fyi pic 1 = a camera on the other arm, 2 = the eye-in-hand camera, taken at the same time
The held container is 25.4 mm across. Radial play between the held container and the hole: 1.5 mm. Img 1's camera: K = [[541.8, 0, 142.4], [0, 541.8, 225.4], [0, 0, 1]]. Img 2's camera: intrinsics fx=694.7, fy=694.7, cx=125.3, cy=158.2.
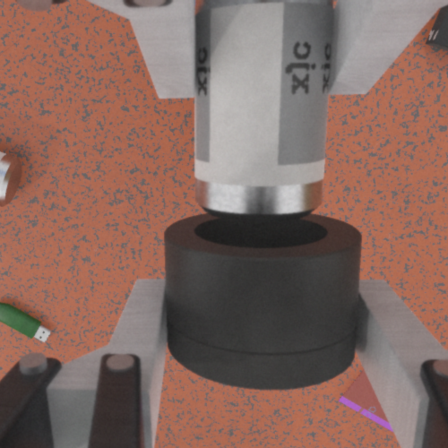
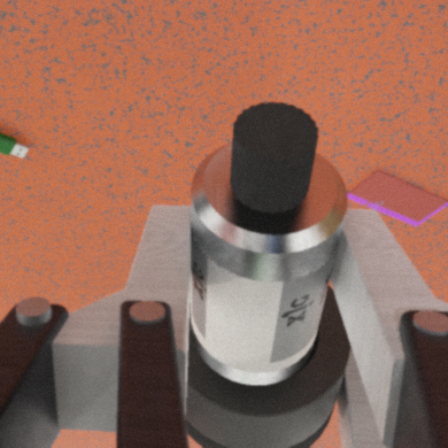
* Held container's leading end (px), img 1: (256, 209)
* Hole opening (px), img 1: (259, 229)
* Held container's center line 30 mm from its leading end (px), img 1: (261, 57)
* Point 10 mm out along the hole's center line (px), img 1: (259, 184)
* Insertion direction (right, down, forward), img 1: [0.04, 0.97, 0.24]
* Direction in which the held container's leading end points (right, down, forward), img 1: [0.02, 0.97, 0.24]
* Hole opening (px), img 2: (254, 324)
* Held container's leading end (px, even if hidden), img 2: (251, 332)
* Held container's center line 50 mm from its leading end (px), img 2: (270, 172)
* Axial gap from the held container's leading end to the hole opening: 6 mm
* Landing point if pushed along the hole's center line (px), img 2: (250, 345)
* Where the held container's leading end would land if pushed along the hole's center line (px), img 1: (256, 236)
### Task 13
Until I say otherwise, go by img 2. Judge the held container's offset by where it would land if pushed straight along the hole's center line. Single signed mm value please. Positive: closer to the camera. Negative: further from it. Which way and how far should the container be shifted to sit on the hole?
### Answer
-5
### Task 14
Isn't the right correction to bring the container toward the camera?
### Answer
No
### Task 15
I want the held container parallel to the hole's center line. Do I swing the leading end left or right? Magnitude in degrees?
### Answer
Right, 1.0°
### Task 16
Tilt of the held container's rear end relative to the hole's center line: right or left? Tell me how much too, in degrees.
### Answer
Right, 1.0°
